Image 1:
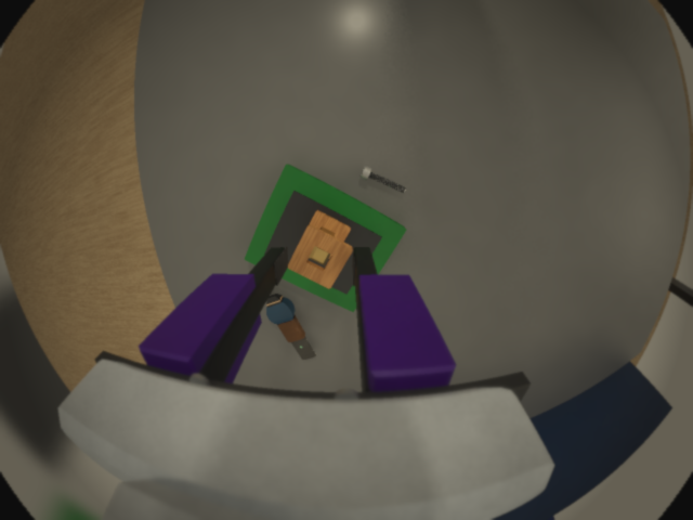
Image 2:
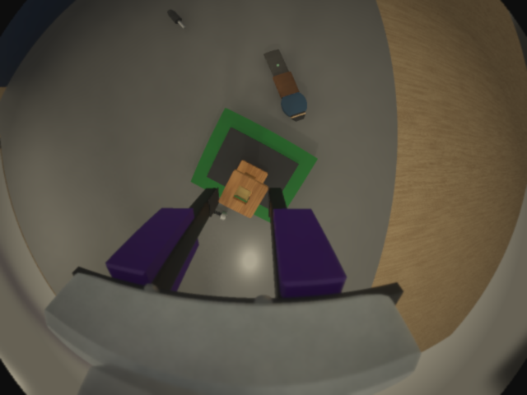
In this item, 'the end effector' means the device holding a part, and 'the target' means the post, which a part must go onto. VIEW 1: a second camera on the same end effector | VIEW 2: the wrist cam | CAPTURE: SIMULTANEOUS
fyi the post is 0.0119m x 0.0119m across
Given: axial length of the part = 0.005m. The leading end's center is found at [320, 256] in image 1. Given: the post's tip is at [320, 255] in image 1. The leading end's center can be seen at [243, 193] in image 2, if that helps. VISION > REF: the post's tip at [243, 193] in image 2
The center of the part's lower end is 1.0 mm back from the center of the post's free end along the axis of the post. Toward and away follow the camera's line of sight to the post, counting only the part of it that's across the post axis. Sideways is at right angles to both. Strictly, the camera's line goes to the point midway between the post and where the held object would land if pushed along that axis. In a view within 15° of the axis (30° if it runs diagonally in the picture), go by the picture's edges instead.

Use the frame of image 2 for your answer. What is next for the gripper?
It's lined up and straight, so push it straight on.
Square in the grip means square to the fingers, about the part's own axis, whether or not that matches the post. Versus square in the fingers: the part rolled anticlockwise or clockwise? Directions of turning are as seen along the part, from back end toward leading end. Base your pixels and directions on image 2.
clockwise
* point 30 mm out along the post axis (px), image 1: [315, 275]
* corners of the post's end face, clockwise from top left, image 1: [317, 247], [328, 253], [322, 263], [311, 257]
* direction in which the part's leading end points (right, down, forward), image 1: [0.00, -0.35, 0.94]
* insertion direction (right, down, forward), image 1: [-0.01, -0.36, 0.93]
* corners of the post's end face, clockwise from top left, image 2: [241, 186], [249, 191], [245, 199], [237, 194]
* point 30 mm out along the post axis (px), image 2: [238, 206]
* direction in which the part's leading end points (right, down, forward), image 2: [0.00, -0.35, 0.94]
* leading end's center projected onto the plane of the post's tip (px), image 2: [243, 193]
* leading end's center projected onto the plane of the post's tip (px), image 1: [320, 255]
